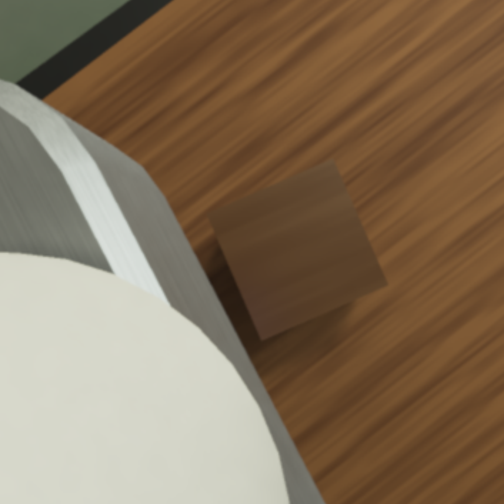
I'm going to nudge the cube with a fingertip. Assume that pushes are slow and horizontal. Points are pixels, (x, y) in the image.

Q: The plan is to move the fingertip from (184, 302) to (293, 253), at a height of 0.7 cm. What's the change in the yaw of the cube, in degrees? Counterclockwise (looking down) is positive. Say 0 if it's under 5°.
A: 0
